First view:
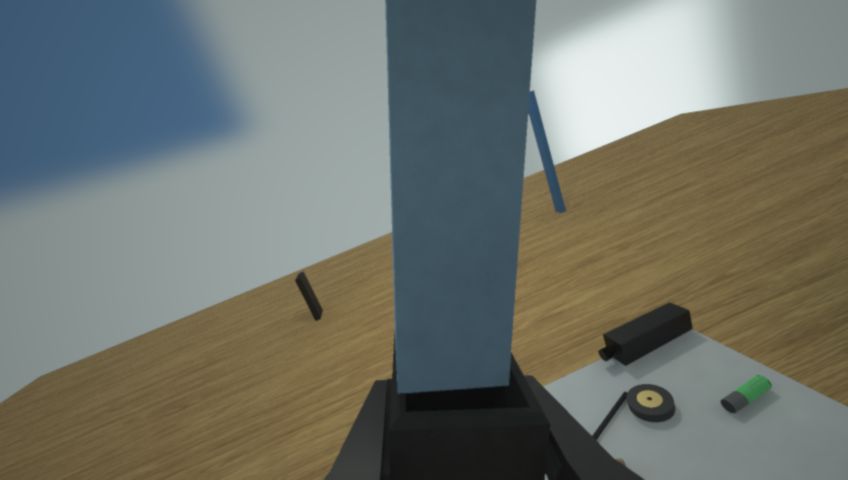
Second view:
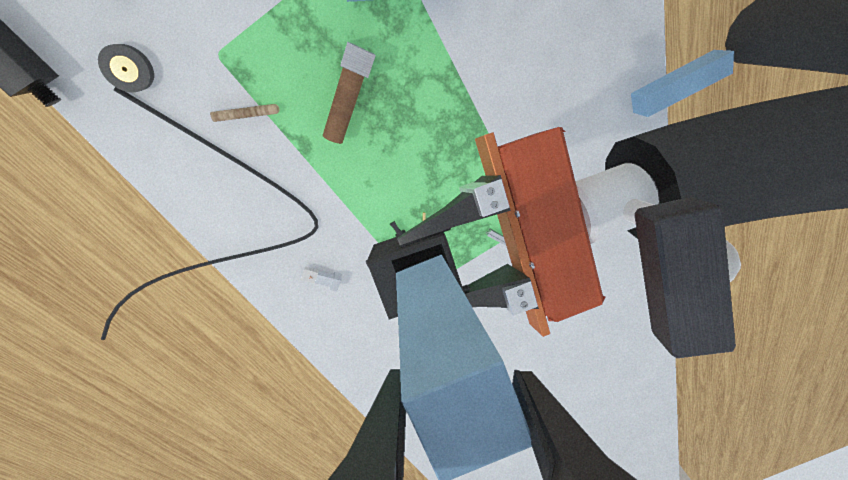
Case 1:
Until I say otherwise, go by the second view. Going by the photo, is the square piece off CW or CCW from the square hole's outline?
It's off 3° CCW.
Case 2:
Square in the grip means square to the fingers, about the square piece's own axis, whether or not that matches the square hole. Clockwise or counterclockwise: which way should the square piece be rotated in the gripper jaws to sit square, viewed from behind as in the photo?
Clockwise
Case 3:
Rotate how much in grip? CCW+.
-23°
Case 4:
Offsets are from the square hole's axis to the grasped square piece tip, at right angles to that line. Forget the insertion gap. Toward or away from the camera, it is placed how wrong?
Too far away from the camera
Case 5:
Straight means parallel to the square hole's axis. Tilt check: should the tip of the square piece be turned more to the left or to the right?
right
